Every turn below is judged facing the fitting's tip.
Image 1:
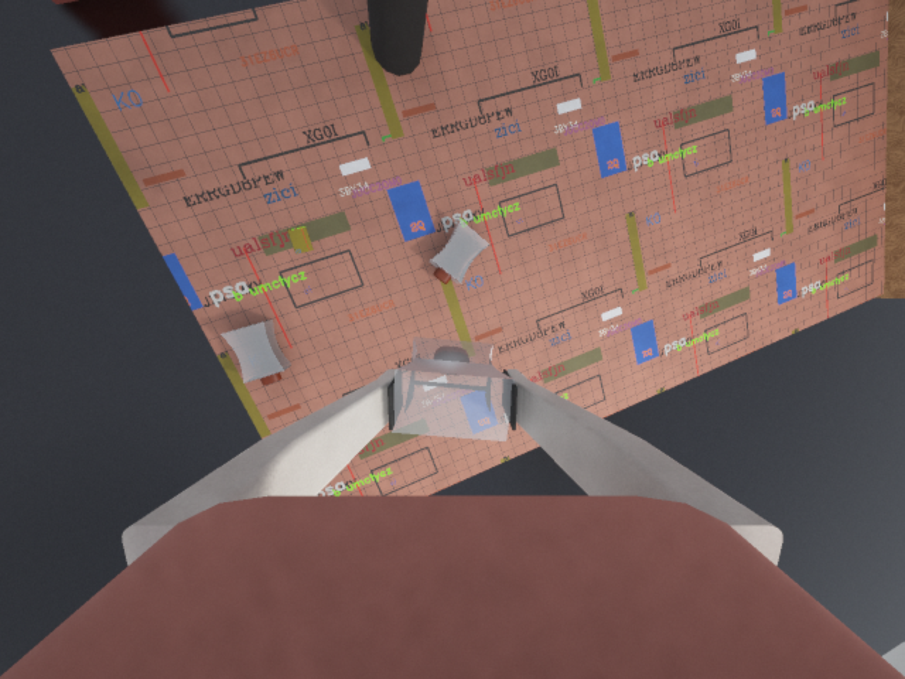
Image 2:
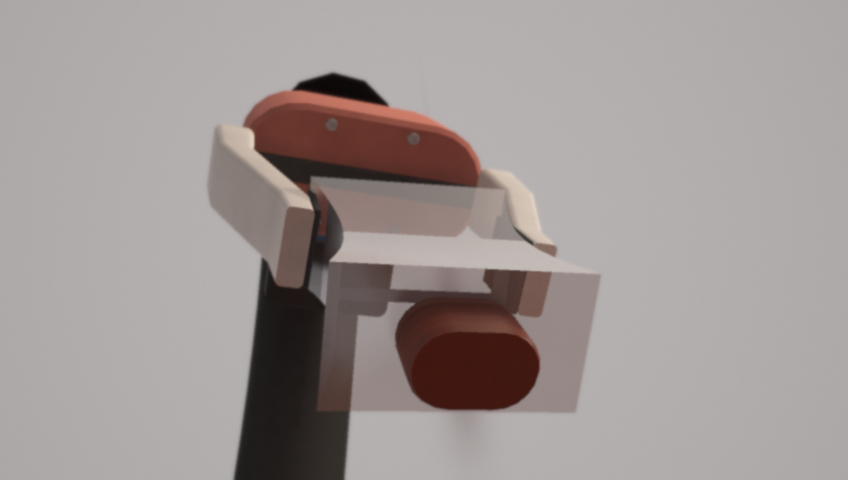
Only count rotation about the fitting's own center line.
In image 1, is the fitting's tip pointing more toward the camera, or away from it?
away

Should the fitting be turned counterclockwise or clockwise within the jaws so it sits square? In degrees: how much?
5 deg clockwise
